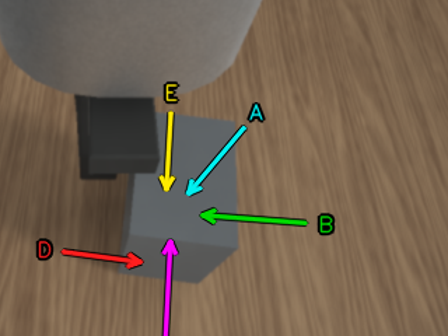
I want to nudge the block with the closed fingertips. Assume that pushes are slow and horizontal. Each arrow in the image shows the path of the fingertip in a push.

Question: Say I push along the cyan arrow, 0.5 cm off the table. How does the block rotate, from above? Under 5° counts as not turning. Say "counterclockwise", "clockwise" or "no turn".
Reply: no turn
